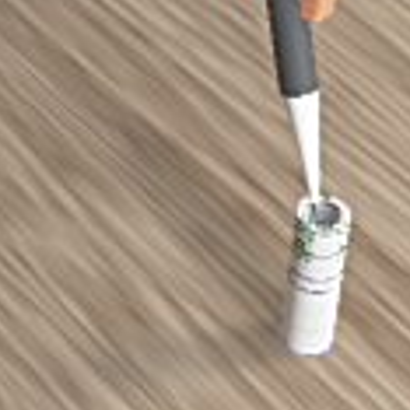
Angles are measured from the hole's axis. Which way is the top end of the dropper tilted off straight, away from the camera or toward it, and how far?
Away from the camera, 24 degrees

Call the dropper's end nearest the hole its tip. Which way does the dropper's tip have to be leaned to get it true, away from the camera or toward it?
Away

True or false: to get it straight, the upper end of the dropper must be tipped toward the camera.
True

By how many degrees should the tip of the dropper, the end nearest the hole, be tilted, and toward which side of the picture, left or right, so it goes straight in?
15° to the left

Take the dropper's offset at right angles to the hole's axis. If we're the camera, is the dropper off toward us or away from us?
toward us

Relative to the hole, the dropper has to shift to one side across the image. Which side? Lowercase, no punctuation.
right
